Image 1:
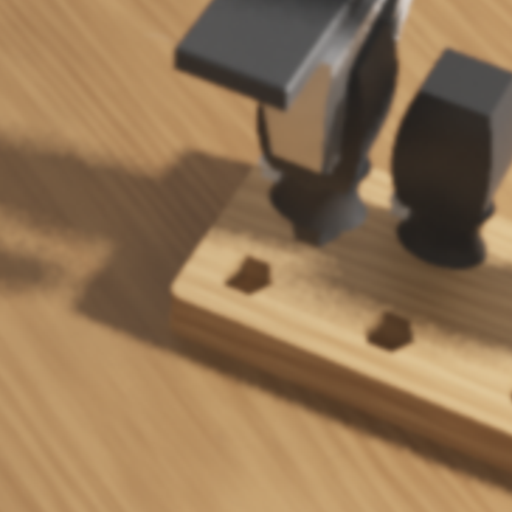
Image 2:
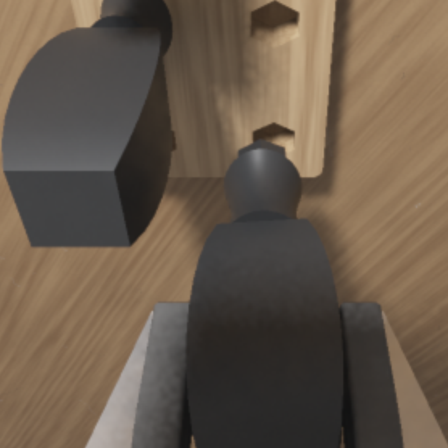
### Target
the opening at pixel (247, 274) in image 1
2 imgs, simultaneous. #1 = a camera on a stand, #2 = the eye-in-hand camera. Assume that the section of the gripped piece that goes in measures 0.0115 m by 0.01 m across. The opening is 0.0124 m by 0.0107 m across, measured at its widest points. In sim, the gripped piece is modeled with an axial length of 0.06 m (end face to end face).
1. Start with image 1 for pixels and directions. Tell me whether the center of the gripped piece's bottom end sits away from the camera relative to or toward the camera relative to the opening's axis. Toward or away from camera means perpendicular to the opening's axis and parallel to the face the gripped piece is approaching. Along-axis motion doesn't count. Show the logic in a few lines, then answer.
Image 1: leading end at (315, 229), opening at (247, 274)
Image 2: leading end at (262, 157), opening at (273, 140)
Let g be the gap along the axis, d the offset away from image 1's camera, and s the offset to the right in image 1
s ≈ 13.7 mm
In image 1 it looks 11.0 mm out along the axis: 0.66 g + 0.75 d - 0.01 s = 11.0
In image 2 it looks -2.5 mm across the axis (right is positive): -0.94 d - 0.35 s = -2.5
Solving: g = 19.6 mm, d = -2.4 mm
So: toward

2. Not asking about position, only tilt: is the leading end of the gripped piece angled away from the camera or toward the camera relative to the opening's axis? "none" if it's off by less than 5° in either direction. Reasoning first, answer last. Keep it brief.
If it were straight, the gripped piece would be seen about 42° from end-on
It's seen about 41° from end-on
Its rear end leans 42 - 41 = 1° toward the camera, so its leading end points away from the camera
So: none

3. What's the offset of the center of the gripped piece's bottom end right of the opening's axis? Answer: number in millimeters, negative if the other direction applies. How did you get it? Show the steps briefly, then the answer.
Leading end at (315, 229), opening at (247, 274)
Gap along the axis ≈ 19.7 mm
Pushed straight in, it lands at (308, 289)
Its miss has a component of 61.8 px right
Scale that way ≈ 4.51 px/mm
Offset = 61.8 / 4.51 = 13.7 mm
So: 13.7
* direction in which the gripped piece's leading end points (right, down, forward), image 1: [-0.09, 0.73, 0.68]
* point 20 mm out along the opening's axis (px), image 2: (274, 202)
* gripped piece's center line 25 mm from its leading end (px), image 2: (265, 260)
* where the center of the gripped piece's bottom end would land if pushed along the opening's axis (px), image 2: (262, 98)
